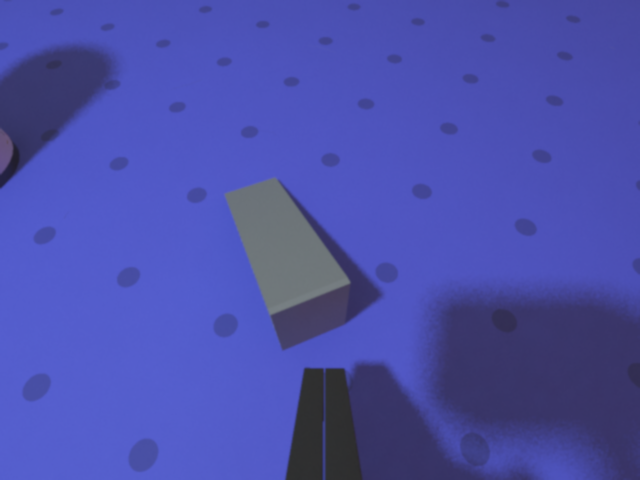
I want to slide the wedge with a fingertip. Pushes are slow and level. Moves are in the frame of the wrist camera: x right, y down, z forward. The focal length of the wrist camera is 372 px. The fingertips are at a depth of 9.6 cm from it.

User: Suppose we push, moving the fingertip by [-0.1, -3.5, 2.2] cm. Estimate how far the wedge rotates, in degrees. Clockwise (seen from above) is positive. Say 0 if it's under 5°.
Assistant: -11

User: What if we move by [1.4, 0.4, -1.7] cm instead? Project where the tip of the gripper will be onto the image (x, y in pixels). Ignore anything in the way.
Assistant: [392, 461]

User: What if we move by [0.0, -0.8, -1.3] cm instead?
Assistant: [324, 396]
